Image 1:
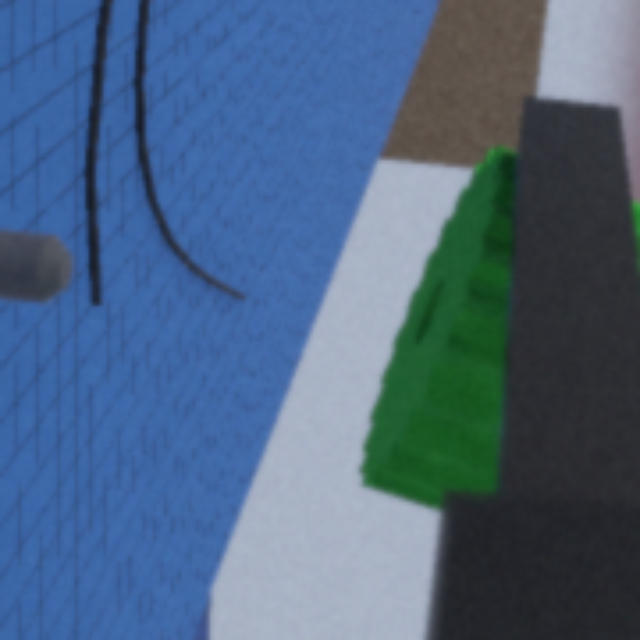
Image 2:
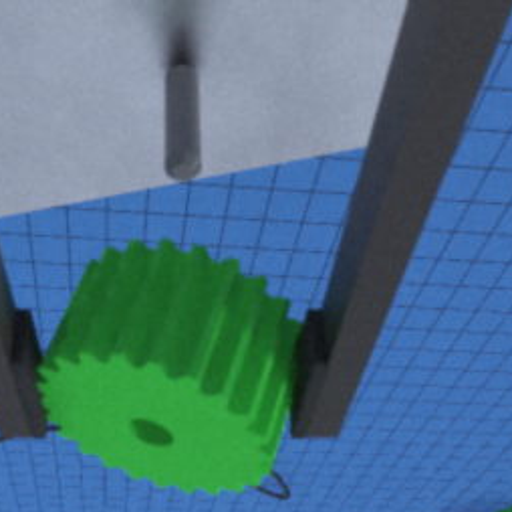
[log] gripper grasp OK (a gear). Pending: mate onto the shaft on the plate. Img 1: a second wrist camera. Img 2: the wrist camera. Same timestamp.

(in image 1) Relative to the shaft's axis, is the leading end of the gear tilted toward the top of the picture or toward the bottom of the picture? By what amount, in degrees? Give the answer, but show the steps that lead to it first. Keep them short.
Leading end at [429, 311]
10 mm back along its center line: [509, 341]
If it were straight, that would be at [516, 320]
The difference has a component of 22.3 px toward the bottom of the picture
At about 8.7 px/mm, that's 22.3 / 8.7 = 2.6 mm
Its tail end leans asin(2.6 / 10) = 15° that way, so its leading end points toward the top of the picture
Answer: 15° up

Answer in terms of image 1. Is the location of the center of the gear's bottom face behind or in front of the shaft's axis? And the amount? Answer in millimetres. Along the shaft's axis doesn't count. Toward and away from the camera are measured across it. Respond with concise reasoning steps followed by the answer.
Image 1: leading end at [429, 311], shaft at [66, 270]
Image 2: leading end at [190, 326], shaft at [183, 172]
Let g be the gap along the axis, d the offset away from image 1's camera, and s the offset downward in image 1
s ≈ 0.5 mm
In image 1 it looks 38.4 mm out along the axis: 0.96 g + 0.29 d = 38.4
In image 2 it looks 1.0 mm across the axis (right is positive): -0.52 d - 0.86 s = 1.0
Solving: g = 40.8 mm, d = -2.8 mm
Answer: 2.8 mm in front

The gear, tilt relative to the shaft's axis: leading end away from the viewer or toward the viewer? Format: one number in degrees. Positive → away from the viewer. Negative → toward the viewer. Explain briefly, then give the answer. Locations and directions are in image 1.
If it were straight, the gear would be seen about 88° from end-on
It's seen about 98° from end-on
Its tail end leans 98 - 88 = 10° away from the viewer, so its leading end points toward the viewer
Answer: -10

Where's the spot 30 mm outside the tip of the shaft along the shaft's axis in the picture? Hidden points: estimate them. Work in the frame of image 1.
[335, 297]

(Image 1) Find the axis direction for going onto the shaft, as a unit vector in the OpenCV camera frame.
[-0.99, -0.11, -0.11]

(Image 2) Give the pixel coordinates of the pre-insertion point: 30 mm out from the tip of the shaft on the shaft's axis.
[184, 287]

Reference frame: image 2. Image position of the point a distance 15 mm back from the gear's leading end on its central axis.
[163, 396]

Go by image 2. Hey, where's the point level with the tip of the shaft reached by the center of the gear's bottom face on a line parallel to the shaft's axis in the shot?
[188, 161]

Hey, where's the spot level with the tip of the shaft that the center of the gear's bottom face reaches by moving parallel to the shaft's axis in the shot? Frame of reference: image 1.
[58, 274]
